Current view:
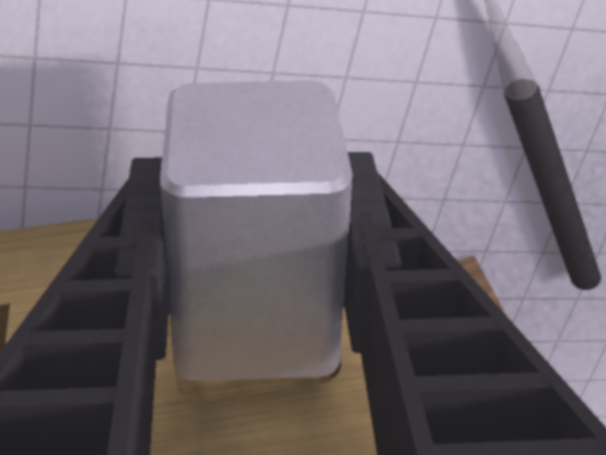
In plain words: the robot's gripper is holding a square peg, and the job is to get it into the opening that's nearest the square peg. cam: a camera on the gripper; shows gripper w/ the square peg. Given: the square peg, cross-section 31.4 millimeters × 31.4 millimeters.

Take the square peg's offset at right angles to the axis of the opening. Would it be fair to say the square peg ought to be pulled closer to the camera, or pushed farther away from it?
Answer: pushed
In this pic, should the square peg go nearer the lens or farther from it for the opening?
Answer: Farther
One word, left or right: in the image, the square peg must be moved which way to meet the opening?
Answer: left
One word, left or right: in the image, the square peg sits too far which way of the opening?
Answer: right
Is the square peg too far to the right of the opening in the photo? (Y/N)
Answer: Y
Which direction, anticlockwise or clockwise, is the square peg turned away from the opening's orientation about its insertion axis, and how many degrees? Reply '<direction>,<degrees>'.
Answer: clockwise,7.1
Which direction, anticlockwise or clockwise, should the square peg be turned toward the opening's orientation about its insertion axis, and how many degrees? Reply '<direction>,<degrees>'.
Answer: anticlockwise,7.1
